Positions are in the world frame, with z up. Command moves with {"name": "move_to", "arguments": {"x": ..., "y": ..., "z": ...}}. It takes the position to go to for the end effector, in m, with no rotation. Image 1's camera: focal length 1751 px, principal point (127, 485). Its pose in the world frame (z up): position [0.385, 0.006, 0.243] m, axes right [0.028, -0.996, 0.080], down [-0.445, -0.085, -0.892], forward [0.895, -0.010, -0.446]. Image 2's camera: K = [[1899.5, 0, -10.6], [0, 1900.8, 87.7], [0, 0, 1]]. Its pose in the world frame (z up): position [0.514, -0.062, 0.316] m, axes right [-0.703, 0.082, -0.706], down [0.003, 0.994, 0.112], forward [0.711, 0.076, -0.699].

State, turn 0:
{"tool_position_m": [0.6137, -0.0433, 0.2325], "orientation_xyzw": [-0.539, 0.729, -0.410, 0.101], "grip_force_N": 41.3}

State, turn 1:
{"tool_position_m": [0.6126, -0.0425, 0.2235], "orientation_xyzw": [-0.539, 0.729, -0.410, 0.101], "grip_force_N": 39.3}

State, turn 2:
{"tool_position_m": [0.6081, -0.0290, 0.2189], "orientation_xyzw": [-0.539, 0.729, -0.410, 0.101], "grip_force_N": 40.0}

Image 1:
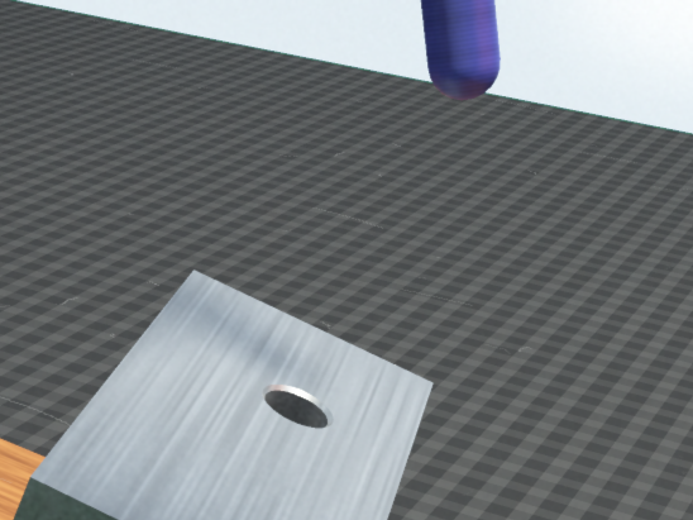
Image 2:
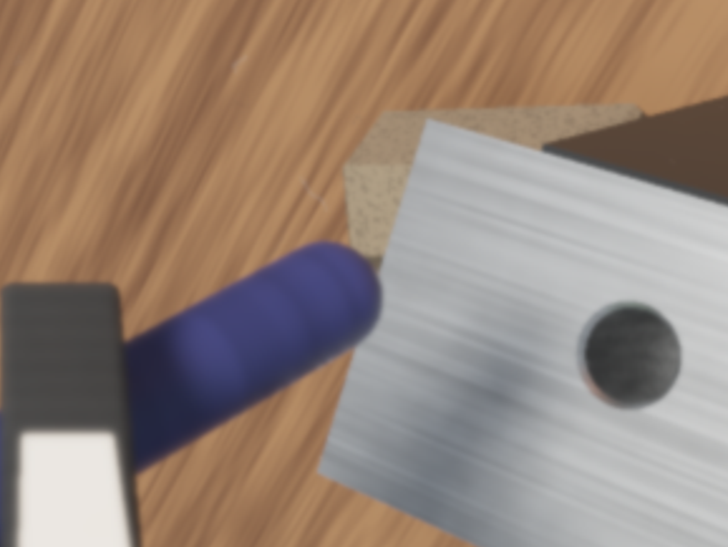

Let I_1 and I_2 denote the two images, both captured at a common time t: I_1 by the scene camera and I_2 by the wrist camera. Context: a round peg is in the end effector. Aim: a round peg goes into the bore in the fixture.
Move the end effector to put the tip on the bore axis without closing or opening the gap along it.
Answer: {"name": "move_to", "arguments": {"x": 0.6054, "y": -0.0258, "z": 0.2196}}

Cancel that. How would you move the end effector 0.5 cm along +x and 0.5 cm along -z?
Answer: {"name": "move_to", "arguments": {"x": 0.6131, "y": -0.0290, "z": 0.2139}}
